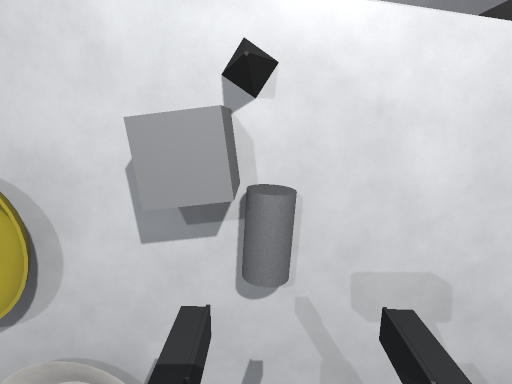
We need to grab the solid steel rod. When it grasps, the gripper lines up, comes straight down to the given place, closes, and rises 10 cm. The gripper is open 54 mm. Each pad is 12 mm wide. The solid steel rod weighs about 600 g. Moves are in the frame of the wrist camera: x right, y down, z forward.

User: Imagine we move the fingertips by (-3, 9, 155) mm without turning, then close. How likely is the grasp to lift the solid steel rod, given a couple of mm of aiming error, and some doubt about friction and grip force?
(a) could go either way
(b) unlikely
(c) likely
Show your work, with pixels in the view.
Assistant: Open fingertips: (235, 253) and (301, 253)
Their height above the table: 9 mm
Way in: clear.
The fingers overlap it by 29 mm from their tips.
Width at the pads: 37 mm
Once gripped, the pads press on it head-on.
Weight: about 600 g
Center of mass: (268, 233), 21 mm horizontally from the middle of where it's gripped
The pads can hold that.
Answer: c
